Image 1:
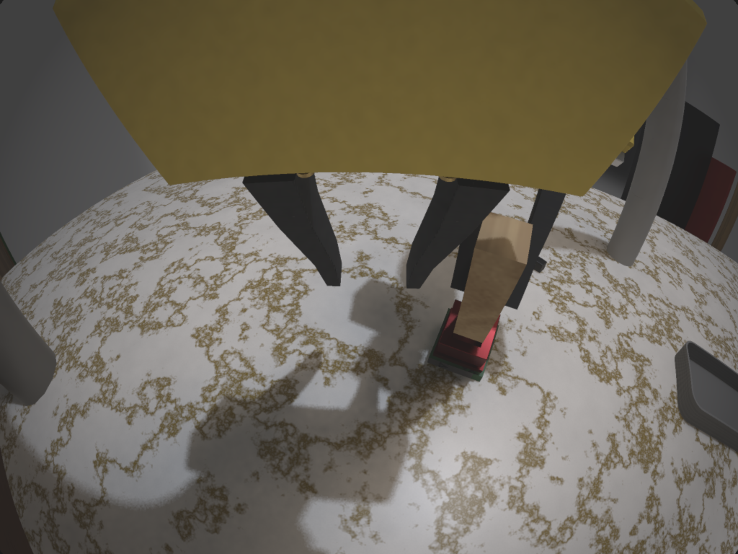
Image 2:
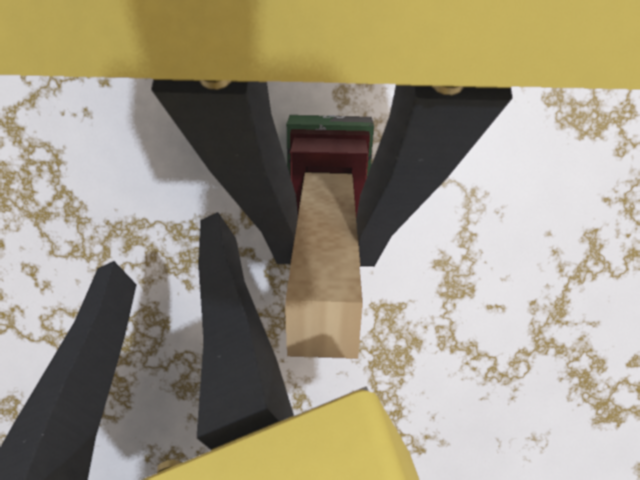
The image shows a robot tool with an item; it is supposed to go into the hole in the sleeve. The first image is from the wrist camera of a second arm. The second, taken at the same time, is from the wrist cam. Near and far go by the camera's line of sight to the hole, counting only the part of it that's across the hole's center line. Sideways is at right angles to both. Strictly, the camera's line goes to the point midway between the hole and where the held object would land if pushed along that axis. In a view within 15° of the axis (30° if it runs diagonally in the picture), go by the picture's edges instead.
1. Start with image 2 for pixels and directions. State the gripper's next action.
It's lined up and straight, so slide it straight in.
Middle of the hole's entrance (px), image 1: (470, 328)
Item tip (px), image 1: (472, 323)
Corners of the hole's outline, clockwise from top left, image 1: (461, 310), (489, 319), (480, 347), (451, 337)
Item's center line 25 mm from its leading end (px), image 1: (479, 306)
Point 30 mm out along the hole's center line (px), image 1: (479, 309)
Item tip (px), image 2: (327, 195)
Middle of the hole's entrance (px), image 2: (328, 188)
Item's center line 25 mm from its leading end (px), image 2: (327, 222)
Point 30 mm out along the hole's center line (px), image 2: (327, 219)
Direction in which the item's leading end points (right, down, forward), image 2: [0.03, -0.52, 0.85]
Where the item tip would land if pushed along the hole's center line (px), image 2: (328, 188)
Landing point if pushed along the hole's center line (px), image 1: (470, 328)
